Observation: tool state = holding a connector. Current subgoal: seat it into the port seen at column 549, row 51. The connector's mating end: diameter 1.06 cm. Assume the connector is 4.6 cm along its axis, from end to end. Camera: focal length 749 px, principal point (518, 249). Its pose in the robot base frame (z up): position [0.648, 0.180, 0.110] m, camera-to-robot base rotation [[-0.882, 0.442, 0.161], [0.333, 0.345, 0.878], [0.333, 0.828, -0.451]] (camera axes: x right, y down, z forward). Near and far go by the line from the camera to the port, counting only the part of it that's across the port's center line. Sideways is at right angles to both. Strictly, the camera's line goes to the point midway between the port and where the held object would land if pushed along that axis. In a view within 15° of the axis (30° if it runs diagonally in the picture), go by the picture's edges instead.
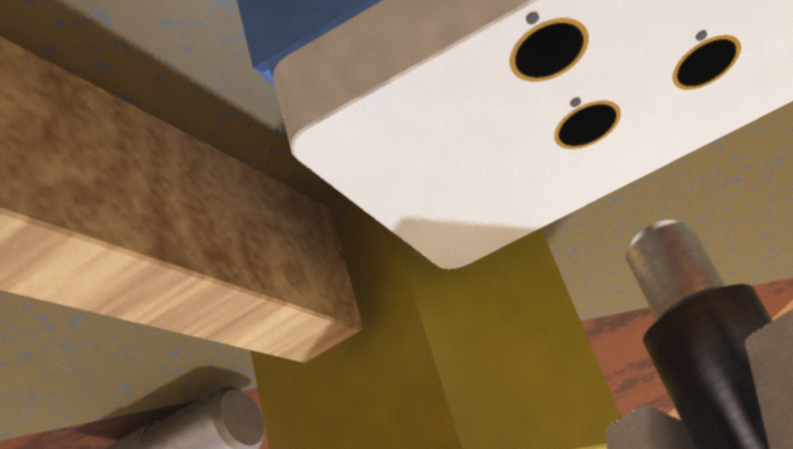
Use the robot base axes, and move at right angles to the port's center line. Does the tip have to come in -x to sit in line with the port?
No
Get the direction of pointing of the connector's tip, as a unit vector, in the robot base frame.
[0.02, 0.01, -1.00]
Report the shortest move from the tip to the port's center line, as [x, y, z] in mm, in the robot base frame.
[1.7, -8.6, 0.0]
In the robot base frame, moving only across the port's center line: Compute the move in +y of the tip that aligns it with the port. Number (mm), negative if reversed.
-8.6
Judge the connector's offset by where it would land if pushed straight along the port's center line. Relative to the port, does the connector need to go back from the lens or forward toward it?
Forward toward the lens, 8.6 mm.
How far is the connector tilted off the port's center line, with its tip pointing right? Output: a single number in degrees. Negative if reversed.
-1
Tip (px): (654, 235)
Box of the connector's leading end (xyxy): [631, 219, 677, 250]
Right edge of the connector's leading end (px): (677, 223)
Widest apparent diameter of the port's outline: 74 px
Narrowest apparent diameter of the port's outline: 47 px
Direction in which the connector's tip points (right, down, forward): [-0.35, -0.81, 0.47]
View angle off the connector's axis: 66°
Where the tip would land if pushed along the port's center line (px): (574, 76)
